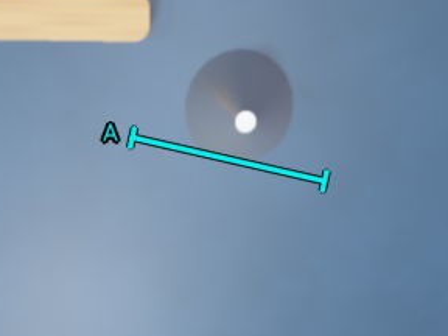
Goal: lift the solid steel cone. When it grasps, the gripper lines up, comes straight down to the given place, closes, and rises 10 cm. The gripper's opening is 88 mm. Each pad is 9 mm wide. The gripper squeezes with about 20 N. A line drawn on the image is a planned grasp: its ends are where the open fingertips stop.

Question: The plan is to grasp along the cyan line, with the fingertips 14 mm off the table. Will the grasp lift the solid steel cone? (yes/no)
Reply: no
